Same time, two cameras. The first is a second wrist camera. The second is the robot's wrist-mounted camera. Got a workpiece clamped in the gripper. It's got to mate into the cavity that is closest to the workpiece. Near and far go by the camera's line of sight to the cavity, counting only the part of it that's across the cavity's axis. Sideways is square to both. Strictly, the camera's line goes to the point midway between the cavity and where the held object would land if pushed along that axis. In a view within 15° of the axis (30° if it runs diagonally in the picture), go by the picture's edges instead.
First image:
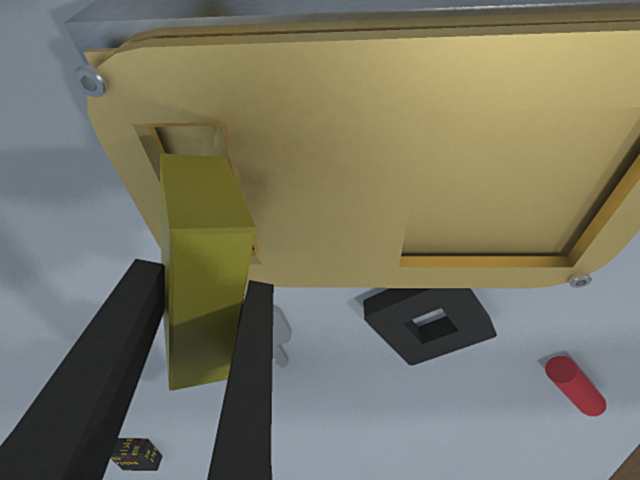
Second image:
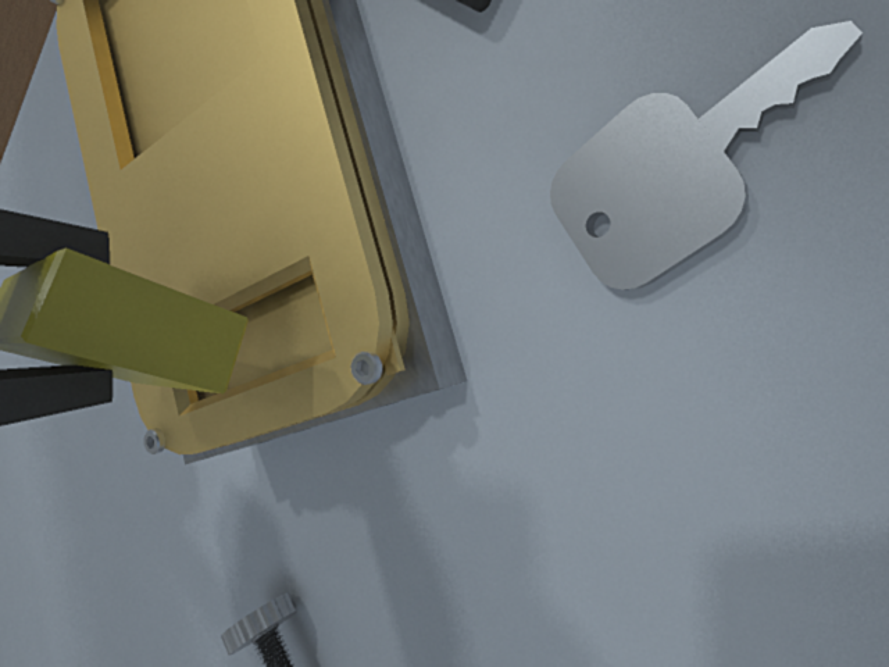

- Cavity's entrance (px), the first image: (209, 206)
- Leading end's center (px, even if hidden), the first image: (190, 234)
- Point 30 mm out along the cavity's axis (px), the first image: (174, 308)
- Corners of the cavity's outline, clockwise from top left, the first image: (145, 132), (218, 130), (255, 260), (202, 260)
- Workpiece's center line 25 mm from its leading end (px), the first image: (205, 312)
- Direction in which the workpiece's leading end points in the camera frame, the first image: [-0.37, -0.59, 0.72]
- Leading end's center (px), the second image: (187, 355)
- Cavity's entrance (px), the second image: (237, 343)
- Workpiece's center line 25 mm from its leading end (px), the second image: (27, 307)
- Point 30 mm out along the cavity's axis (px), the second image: (78, 352)
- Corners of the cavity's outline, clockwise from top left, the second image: (166, 337), (304, 269), (325, 350), (182, 405)
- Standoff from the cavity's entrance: 10.9 mm
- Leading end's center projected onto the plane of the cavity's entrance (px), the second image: (235, 351)
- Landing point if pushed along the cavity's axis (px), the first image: (202, 203)
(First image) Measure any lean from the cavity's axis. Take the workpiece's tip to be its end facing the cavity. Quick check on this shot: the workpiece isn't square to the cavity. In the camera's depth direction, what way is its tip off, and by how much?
Away from the camera, 18°
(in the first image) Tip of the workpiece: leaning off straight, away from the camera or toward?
Away
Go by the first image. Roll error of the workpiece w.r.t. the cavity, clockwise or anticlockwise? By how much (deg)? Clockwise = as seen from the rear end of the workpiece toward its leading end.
Clockwise, 18 deg
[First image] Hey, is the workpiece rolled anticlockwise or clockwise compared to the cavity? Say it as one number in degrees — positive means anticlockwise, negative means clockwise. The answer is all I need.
-18
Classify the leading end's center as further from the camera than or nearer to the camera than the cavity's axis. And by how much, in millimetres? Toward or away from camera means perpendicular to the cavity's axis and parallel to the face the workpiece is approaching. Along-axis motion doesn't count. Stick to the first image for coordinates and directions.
Nearer, 0.5 mm
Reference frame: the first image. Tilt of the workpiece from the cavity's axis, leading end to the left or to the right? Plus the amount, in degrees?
Left, 17 deg
